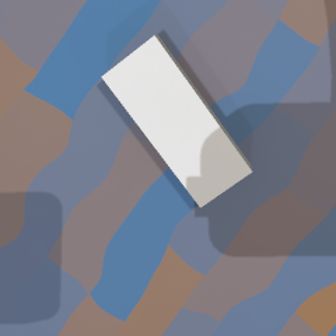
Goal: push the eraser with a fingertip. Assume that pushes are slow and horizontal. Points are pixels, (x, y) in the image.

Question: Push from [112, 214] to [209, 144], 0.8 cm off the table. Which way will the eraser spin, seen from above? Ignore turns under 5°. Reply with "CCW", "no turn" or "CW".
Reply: CCW
